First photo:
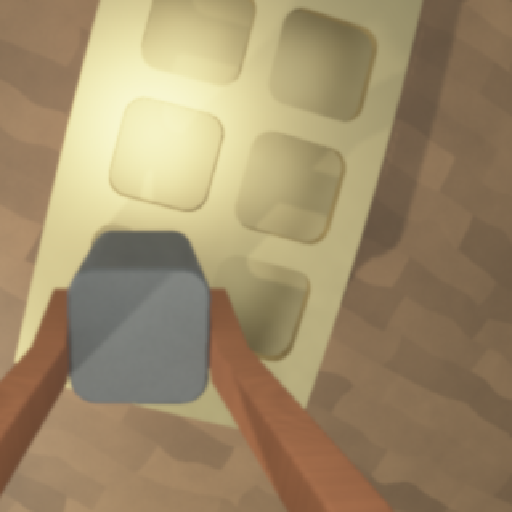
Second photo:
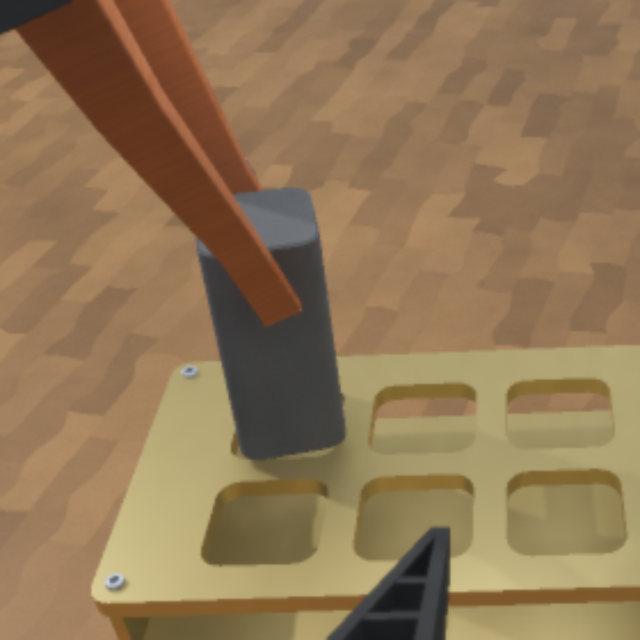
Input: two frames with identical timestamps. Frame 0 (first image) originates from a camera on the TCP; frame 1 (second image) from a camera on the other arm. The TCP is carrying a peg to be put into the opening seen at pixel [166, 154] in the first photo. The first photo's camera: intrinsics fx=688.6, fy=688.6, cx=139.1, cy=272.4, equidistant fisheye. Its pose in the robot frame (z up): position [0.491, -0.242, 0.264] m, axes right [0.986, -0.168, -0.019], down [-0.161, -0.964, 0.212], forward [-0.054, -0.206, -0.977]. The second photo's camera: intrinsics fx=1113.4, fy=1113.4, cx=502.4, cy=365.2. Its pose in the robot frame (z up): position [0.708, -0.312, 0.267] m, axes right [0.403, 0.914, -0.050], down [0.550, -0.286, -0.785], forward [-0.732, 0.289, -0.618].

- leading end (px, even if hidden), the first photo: (142, 278)
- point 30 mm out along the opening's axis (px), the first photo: (168, 160)
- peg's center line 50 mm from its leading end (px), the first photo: (139, 324)
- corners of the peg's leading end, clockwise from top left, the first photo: (95, 232), (189, 232), (188, 324), (96, 323)
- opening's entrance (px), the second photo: (423, 417)
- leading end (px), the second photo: (290, 422)
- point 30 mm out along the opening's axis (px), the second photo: (412, 325)
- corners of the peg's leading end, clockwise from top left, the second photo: (237, 399), (333, 384), (346, 445), (244, 463)
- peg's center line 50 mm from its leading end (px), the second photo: (262, 260)
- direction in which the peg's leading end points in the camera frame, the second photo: [0.02, 0.79, 0.61]
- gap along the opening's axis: 2 mm
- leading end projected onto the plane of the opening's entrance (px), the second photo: (292, 427)
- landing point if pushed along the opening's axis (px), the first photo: (142, 277)
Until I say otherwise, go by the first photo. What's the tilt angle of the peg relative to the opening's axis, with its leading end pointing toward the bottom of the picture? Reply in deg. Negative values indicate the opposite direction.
2
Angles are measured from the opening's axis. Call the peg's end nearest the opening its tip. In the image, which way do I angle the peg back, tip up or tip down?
Tip up
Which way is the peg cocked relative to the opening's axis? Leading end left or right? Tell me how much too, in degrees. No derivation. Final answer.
0 deg
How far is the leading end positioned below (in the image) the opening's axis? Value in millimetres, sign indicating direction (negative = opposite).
34
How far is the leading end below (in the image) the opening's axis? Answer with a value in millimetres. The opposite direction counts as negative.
34
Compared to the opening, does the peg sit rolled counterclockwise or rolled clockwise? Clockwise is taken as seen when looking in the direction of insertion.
counterclockwise
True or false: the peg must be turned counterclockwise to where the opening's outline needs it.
False
